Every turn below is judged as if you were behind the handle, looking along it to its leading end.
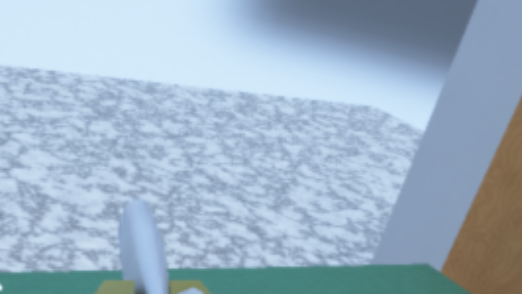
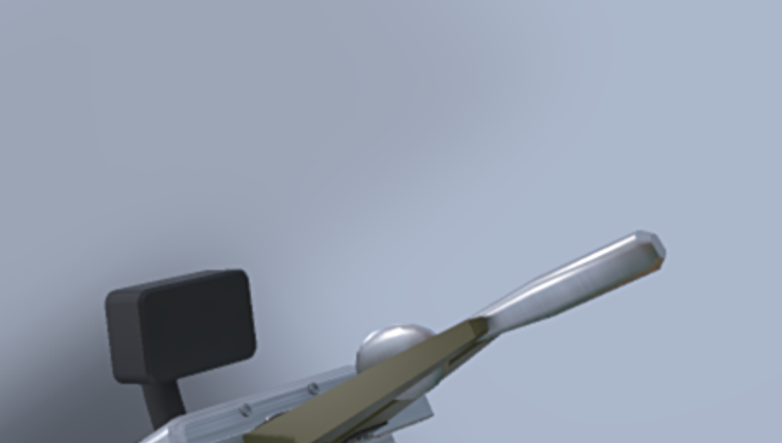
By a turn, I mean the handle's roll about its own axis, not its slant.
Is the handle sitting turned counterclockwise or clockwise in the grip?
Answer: Clockwise
